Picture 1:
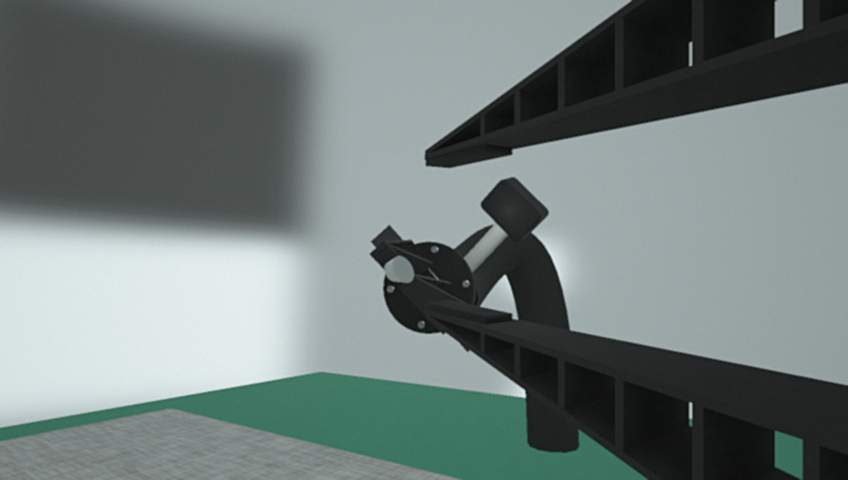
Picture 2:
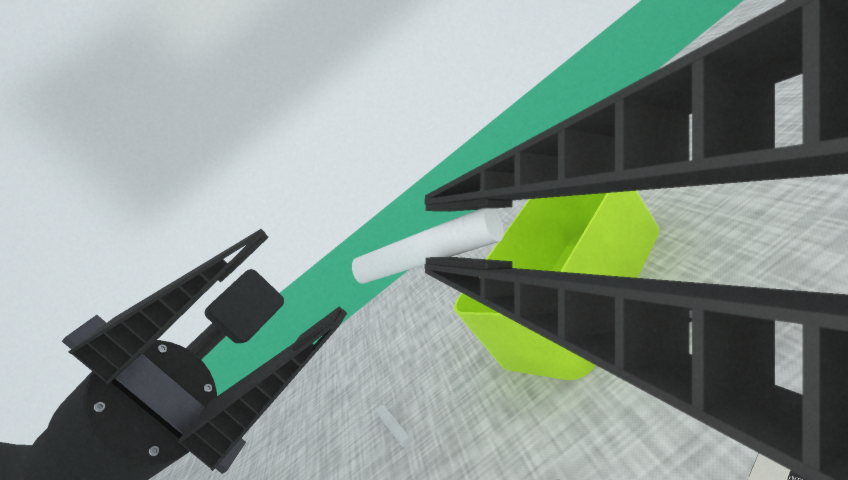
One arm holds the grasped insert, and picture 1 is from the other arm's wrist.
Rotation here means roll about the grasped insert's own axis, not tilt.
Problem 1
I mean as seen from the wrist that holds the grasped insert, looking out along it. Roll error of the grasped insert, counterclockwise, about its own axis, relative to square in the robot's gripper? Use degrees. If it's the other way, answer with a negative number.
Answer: 11

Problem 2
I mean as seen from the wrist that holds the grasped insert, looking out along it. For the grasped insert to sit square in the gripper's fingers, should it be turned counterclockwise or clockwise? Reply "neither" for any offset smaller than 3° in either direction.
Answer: clockwise

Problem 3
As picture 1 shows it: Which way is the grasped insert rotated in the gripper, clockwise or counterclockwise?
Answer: clockwise

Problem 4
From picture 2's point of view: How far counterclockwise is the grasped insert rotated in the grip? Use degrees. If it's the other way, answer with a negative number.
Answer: 11
